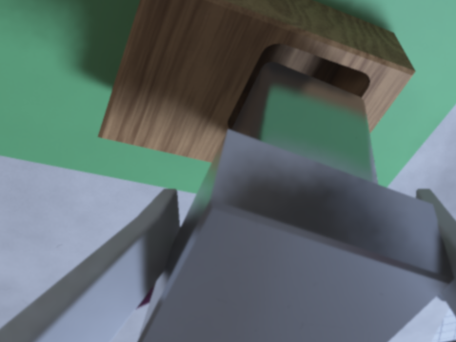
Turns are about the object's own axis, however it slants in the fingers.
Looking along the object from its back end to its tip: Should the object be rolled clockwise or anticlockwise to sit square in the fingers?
Anticlockwise
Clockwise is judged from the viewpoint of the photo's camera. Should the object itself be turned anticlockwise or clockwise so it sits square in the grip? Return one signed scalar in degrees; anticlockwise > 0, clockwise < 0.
26
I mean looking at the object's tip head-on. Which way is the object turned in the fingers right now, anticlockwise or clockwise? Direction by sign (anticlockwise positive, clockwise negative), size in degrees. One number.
26
